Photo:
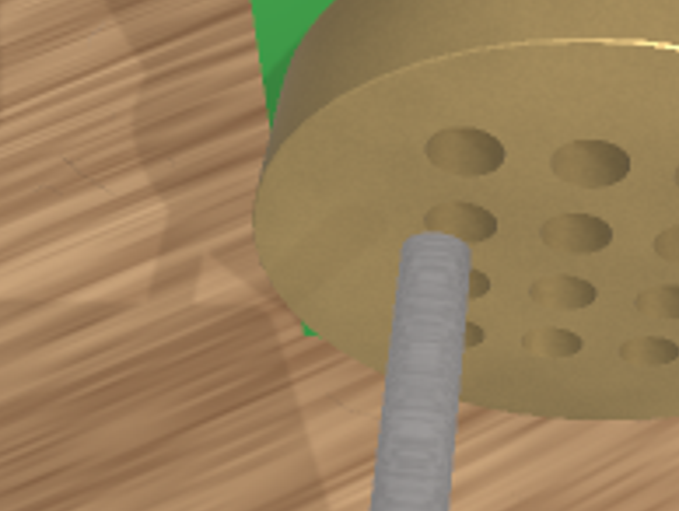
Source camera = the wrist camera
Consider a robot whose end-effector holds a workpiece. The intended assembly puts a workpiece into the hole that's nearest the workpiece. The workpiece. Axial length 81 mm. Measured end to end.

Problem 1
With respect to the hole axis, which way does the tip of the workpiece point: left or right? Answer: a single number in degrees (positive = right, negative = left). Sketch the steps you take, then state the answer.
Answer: Tip at [436, 251]
30 mm back along its center line: [411, 488]
If it were straight, that would be at [405, 485]
The difference has a component of 6.0 px right
At about 9.37 px/mm, that's 6.0 / 9.37 = 0.6 mm
Its tail end leans asin(0.6 / 30) = 1° that way, so its tip points left
Answer: -1
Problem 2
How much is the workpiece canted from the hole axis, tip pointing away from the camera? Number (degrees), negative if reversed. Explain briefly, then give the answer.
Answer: If it were straight, the workpiece would be seen about 57° from end-on
It's seen about 59° from end-on
Its tail end leans 59 - 57 = 2° farther from the camera, so its tip points closer to the camera
Answer: -2
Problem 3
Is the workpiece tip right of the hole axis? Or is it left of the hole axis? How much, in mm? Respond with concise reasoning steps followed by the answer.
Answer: Tip at [436, 251], hole at [465, 152]
Gap along the axis ≈ 16.1 mm
Pushed straight in, it lands at [449, 146]
Its miss has a component of 16.0 px left
Scale that way ≈ 7.8 px/mm
Offset = 16.0 / 7.8 = 2.1 mm
Answer: left, 2.1 mm
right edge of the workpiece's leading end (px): [471, 255]
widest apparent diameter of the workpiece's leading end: 70 px
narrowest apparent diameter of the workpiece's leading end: 36 px
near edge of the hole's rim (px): [468, 127]
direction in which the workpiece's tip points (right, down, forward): [0.10, -0.81, 0.58]
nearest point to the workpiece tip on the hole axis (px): [452, 257]
